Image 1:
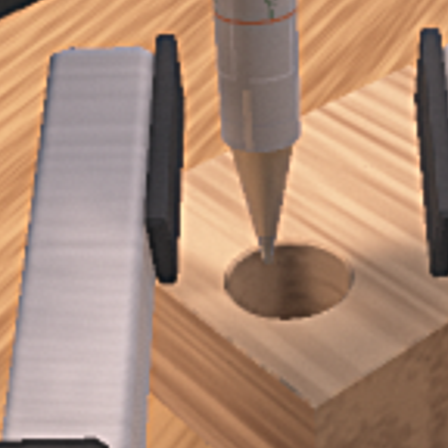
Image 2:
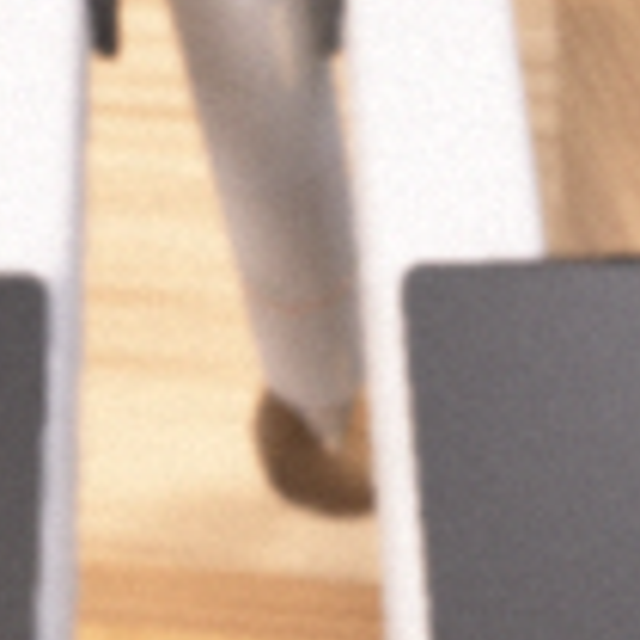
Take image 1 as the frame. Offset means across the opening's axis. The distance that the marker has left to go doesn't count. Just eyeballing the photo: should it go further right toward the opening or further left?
It should go further right.

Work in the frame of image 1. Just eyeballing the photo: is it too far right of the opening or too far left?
It's too far left.

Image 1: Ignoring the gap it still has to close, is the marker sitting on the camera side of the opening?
Yes

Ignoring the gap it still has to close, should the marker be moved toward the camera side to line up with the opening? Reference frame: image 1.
No

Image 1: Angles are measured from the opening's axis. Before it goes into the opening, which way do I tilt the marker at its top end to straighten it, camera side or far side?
Camera side
